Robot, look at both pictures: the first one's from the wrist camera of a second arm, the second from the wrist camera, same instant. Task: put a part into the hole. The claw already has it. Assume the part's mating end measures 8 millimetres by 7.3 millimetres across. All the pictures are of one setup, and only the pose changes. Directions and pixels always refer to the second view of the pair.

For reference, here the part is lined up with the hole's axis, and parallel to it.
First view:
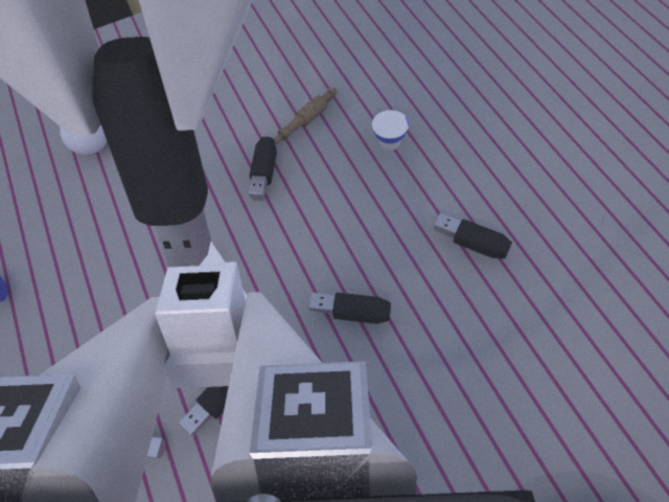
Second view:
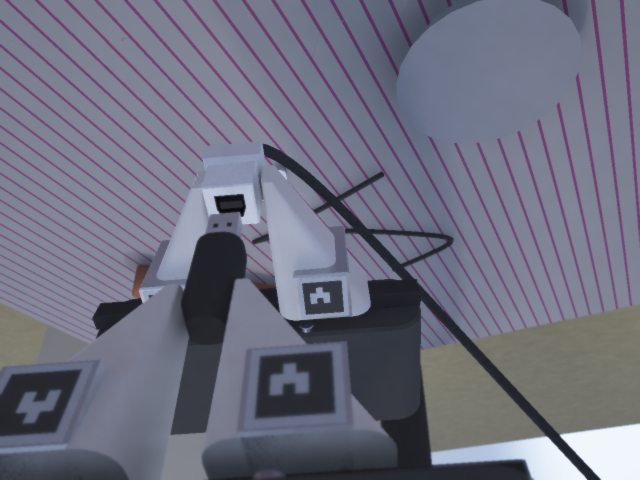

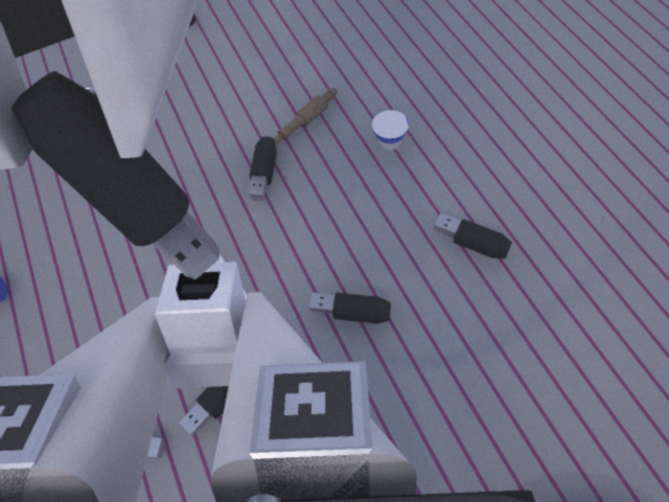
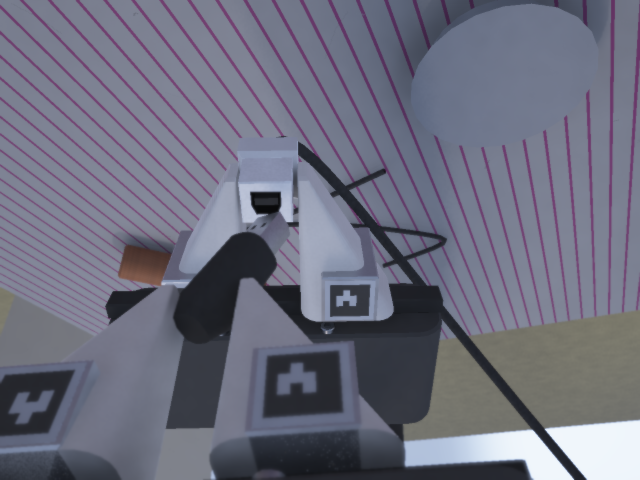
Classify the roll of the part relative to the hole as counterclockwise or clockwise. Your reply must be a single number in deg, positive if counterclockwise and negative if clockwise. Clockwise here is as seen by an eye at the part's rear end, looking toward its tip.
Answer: 30.0

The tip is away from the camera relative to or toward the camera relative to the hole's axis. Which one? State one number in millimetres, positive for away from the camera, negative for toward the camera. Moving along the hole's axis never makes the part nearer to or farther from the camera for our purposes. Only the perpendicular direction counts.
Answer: 1.2

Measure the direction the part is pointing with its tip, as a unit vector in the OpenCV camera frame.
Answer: [0.41, -0.58, 0.70]

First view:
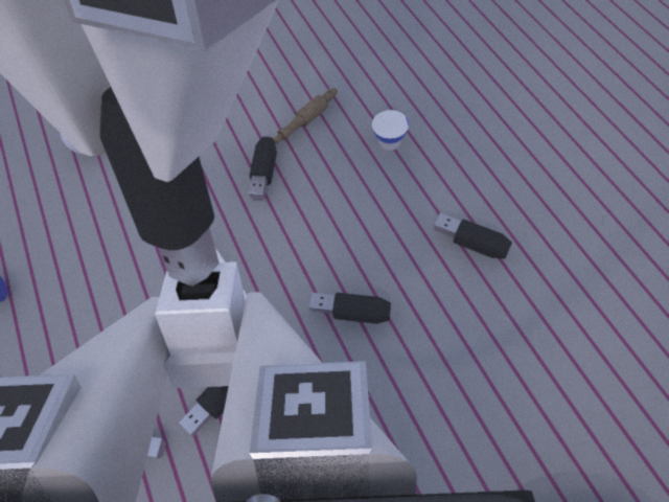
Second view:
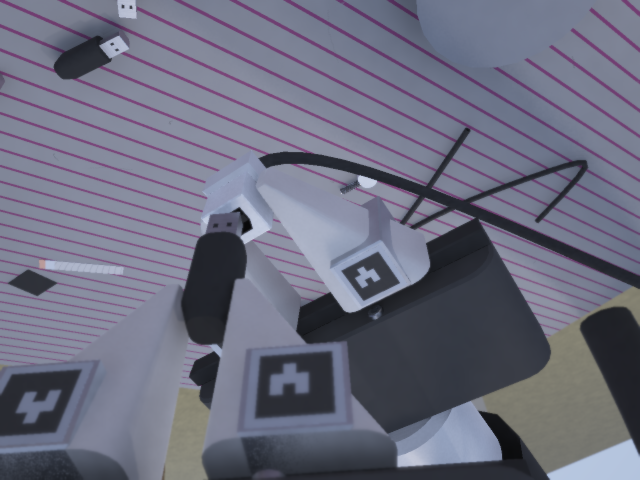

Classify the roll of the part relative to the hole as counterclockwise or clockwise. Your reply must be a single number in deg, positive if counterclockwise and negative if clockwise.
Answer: -29.0

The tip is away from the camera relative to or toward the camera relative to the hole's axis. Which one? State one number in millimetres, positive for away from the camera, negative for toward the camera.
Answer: -0.8

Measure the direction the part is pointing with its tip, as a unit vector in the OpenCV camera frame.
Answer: [-0.02, -0.60, 0.80]

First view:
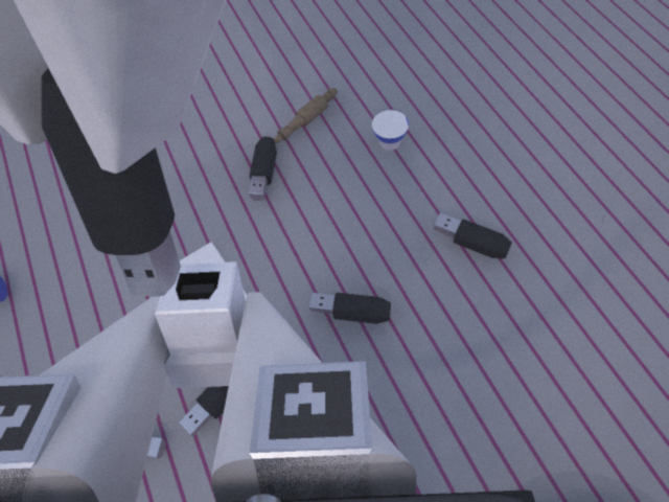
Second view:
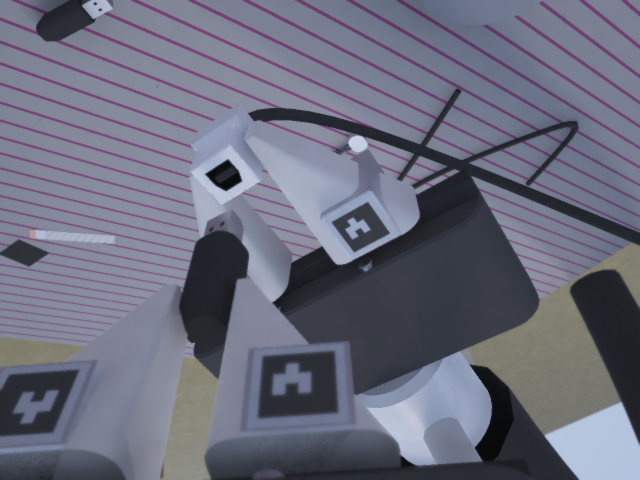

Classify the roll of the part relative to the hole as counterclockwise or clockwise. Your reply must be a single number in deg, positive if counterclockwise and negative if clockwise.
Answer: -3.9

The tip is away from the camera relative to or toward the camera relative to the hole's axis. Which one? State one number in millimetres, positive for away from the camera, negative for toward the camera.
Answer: 8.5

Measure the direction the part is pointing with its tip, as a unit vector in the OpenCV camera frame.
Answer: [-0.02, -0.60, 0.80]

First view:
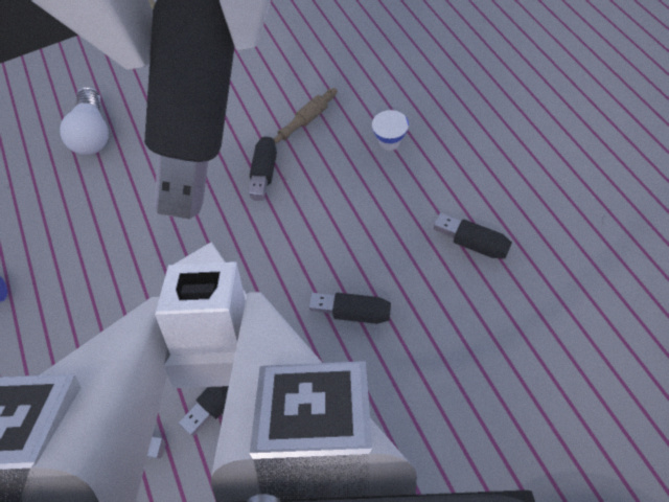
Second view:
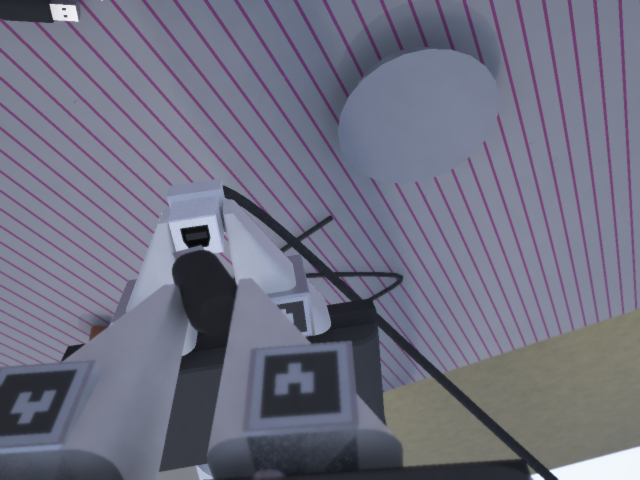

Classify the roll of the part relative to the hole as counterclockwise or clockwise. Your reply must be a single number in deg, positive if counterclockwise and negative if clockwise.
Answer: 0.0

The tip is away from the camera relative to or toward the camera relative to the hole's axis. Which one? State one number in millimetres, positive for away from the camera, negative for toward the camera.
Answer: -2.5

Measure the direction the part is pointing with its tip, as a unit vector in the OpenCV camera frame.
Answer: [-0.37, -0.25, 0.89]
